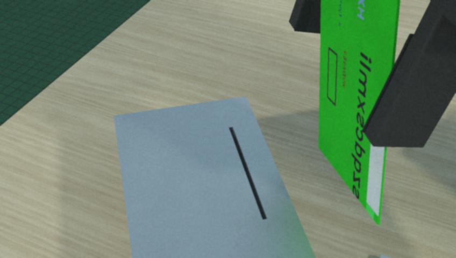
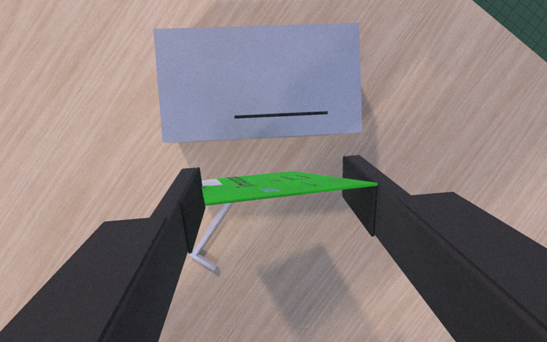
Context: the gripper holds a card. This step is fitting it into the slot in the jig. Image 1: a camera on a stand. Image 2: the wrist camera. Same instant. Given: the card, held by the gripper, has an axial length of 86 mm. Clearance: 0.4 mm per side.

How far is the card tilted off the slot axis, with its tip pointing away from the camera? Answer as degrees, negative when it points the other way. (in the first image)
-10

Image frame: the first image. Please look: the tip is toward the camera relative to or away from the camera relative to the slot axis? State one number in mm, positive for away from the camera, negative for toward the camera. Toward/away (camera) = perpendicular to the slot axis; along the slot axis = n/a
-6.2

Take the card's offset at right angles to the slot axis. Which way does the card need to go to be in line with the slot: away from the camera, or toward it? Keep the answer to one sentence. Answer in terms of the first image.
It needs to go away from the camera.
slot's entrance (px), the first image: (246, 168)
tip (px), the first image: (345, 182)
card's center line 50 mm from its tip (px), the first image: (351, 64)
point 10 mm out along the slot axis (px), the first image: (246, 151)
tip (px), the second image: (248, 176)
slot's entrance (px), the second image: (281, 114)
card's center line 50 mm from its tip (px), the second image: (269, 183)
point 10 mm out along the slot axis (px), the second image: (283, 112)
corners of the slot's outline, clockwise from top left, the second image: (235, 115), (326, 111), (326, 114), (235, 118)
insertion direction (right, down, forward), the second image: [-0.06, -0.08, 1.00]
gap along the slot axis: 5.3 mm
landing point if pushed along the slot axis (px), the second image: (248, 175)
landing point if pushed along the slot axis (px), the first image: (343, 191)

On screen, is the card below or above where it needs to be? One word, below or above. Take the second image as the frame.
below

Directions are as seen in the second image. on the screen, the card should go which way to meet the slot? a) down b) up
b

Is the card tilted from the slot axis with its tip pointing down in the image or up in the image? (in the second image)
down
